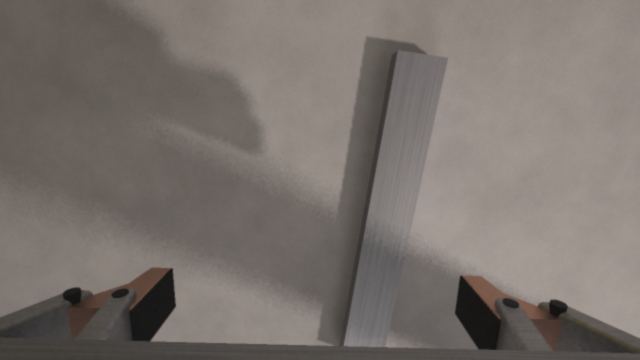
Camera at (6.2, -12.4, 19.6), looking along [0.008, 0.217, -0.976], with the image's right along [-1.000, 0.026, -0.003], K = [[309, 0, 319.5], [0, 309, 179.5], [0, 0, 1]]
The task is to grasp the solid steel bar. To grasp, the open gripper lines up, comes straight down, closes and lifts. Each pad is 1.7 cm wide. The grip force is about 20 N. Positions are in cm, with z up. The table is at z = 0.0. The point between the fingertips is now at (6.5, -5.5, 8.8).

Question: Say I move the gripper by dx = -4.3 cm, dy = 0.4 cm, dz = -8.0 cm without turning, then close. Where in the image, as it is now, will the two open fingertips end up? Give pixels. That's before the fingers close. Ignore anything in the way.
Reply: (299, 221) and (470, 226)

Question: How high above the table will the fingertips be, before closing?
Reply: 0.8 cm

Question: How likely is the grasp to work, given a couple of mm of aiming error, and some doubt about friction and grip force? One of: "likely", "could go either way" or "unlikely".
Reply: likely
